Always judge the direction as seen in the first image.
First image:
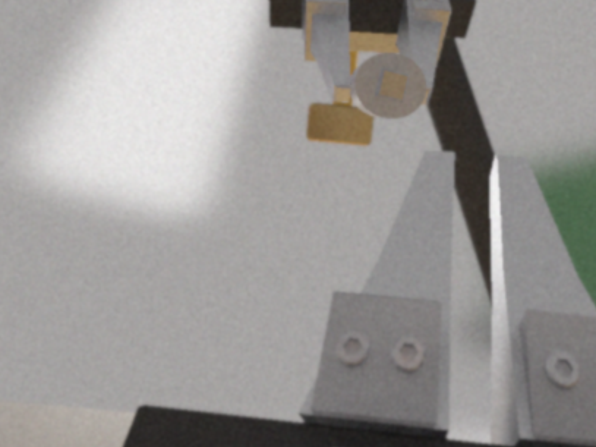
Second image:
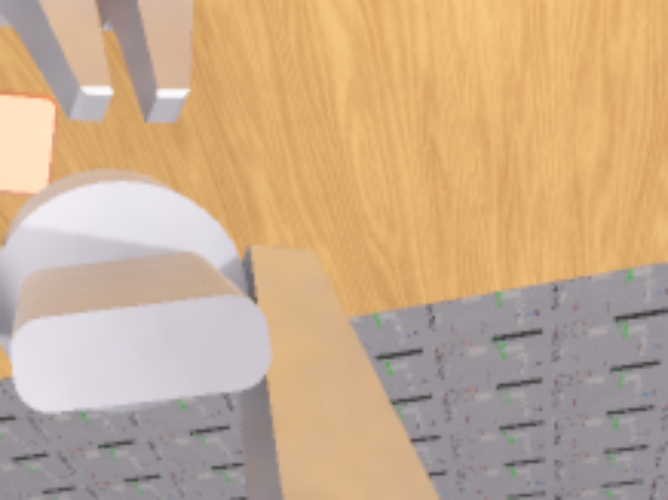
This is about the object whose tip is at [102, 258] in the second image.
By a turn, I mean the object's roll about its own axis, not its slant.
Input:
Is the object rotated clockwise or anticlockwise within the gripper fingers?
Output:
clockwise
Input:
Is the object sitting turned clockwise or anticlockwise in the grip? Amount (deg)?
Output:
clockwise, 12 deg
